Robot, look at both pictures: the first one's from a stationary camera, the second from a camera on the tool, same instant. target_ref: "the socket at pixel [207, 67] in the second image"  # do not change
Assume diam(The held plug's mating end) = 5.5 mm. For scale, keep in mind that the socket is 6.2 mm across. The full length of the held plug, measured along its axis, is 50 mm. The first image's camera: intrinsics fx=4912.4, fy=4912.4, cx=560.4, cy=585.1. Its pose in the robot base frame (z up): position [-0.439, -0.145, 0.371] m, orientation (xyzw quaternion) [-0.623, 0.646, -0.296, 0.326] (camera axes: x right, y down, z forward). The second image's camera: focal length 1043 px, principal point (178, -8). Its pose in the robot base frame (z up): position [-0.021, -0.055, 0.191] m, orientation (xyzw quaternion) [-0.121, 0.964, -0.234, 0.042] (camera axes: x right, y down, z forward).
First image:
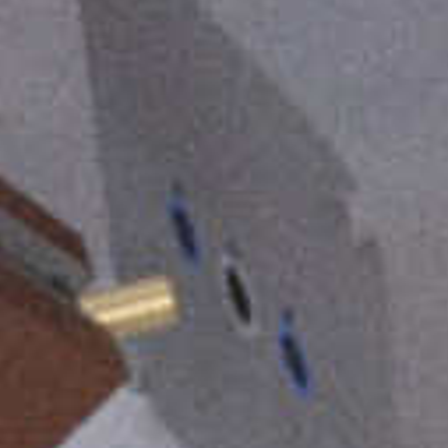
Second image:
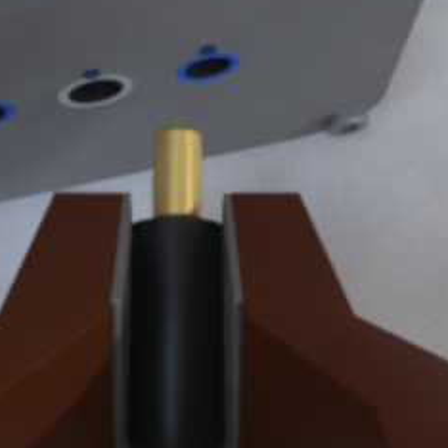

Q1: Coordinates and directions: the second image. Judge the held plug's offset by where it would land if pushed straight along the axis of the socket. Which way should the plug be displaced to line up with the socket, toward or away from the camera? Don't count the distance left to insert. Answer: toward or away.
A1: away
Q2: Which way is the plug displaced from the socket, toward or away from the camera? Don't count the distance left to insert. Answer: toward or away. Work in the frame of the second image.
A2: toward
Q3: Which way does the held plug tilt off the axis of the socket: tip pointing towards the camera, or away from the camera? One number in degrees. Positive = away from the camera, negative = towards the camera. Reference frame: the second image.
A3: -3.0
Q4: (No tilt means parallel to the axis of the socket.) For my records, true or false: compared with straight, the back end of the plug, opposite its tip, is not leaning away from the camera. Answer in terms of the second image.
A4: False
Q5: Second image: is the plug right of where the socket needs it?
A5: no
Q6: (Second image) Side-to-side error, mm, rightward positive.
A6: -5.3 mm
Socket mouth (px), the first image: (294, 360)
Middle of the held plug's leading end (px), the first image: (177, 297)
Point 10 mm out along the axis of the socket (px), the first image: (209, 389)
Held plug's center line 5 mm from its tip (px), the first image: (131, 308)
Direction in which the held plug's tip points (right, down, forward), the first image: [0.96, -0.25, 0.13]
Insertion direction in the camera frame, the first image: [0.89, -0.32, 0.34]
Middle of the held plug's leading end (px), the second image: (177, 129)
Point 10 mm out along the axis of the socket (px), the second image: (226, 141)
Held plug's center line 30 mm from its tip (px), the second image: (176, 411)
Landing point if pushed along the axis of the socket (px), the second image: (159, 49)
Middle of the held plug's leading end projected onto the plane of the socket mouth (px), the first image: (264, 268)
